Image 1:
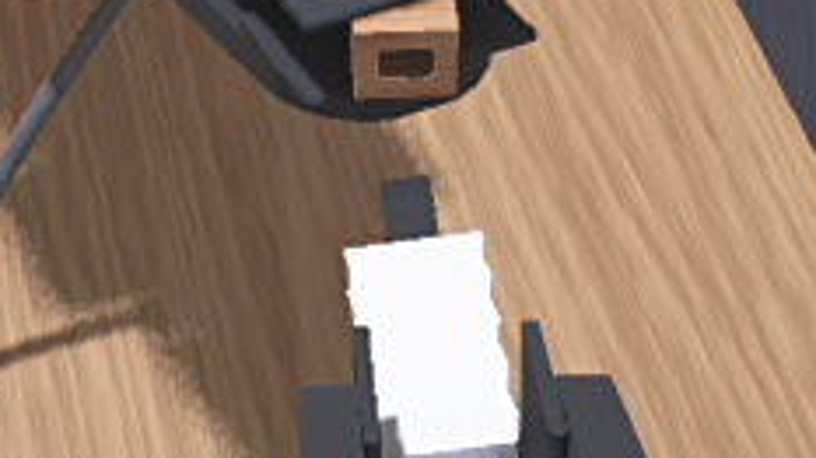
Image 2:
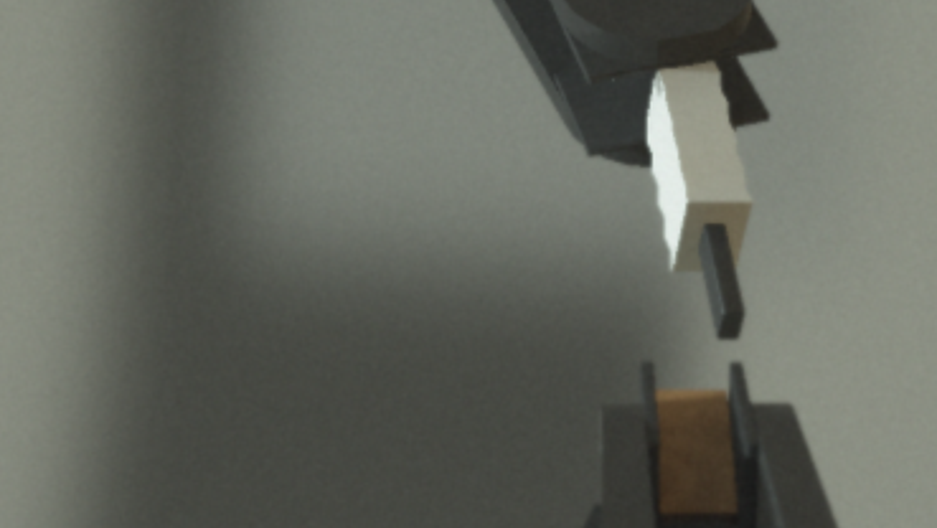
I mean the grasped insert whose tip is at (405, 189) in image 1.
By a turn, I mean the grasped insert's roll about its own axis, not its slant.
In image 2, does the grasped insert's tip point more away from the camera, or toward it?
toward
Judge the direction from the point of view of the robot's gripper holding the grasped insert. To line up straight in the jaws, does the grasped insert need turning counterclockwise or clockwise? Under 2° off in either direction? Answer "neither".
clockwise
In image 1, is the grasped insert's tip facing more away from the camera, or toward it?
away
